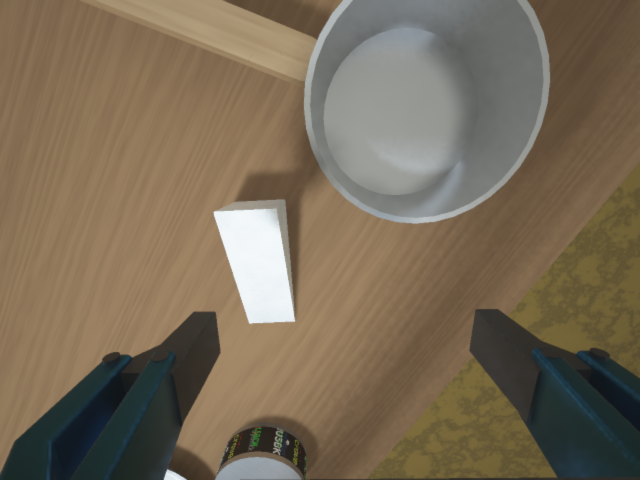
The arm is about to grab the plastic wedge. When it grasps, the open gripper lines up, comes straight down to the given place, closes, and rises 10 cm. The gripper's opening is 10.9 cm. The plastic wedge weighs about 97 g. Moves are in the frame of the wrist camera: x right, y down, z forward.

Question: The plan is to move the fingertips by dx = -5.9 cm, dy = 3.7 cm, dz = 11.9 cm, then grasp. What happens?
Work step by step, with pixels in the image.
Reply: Open fingertips: (199, 330) and (327, 329)
Their height above the table: 1.4 cm
Way in: clear.
Between the pads: nothing. They close 0.7 cm short of it.
Answer: The fingers miss it, and close on air.

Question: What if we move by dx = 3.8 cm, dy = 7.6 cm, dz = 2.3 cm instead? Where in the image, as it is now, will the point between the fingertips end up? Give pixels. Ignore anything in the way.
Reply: (415, 466)

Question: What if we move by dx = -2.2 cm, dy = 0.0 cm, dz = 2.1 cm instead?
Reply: (297, 318)

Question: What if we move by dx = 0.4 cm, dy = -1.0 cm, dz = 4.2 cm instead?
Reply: (344, 290)

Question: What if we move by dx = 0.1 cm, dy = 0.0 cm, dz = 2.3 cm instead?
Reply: (342, 317)
